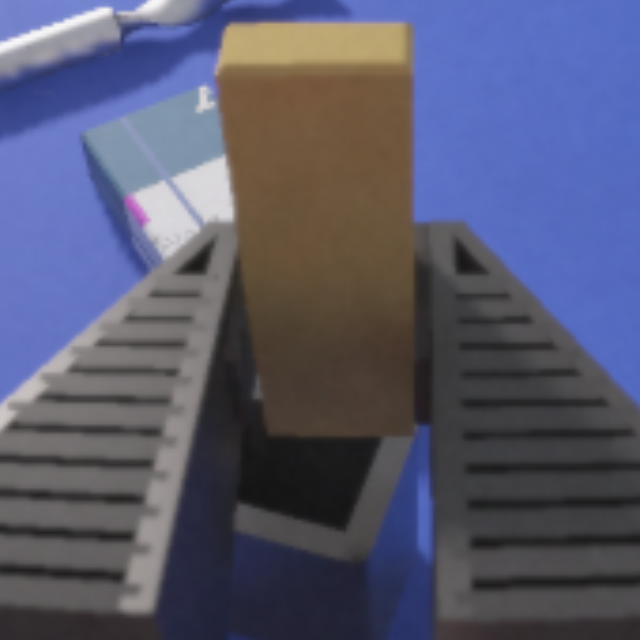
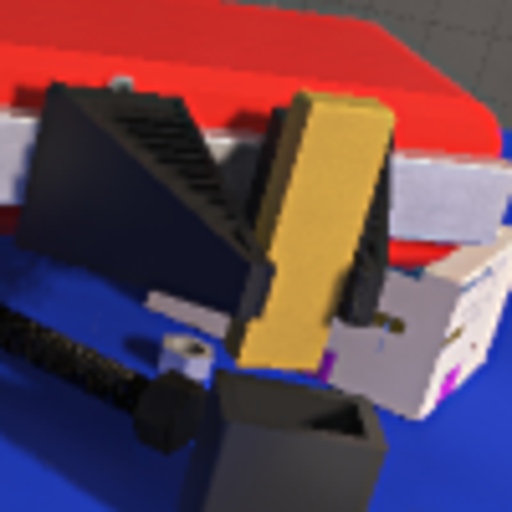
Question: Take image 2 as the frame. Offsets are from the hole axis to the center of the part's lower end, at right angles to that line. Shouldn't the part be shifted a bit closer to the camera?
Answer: No

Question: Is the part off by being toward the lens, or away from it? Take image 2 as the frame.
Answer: Toward the lens, 4 mm.

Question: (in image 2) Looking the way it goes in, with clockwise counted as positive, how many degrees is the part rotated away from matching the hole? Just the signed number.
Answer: -17

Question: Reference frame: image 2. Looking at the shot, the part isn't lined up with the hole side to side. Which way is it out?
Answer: Left

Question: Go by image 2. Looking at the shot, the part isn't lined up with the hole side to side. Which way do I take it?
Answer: Right

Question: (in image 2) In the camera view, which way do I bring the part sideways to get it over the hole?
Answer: To the right
